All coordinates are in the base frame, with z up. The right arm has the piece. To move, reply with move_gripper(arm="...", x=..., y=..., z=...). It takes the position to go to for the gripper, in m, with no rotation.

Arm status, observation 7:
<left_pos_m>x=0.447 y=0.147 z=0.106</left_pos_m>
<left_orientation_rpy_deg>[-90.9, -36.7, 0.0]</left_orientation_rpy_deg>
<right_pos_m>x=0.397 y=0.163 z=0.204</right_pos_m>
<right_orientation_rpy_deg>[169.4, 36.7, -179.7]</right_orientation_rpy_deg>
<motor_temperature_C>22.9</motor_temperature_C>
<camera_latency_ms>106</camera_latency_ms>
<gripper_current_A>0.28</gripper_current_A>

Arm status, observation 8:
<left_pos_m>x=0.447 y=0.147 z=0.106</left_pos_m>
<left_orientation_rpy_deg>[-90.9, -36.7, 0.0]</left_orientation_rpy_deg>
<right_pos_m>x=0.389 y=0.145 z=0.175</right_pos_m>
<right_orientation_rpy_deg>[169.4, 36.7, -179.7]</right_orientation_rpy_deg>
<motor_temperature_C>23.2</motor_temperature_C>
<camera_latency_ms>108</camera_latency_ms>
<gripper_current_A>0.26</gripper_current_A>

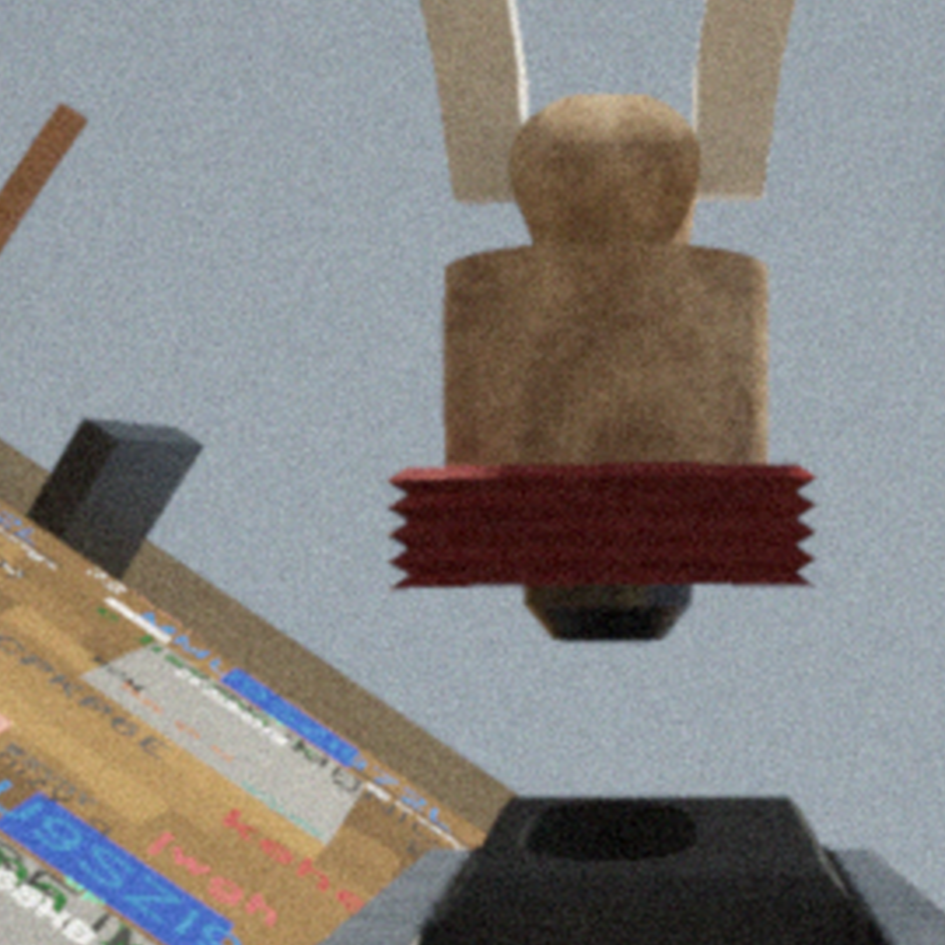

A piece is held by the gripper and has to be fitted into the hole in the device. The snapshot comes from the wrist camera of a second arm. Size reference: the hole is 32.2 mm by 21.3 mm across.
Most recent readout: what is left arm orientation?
[-90.9, -36.7, 0.0]
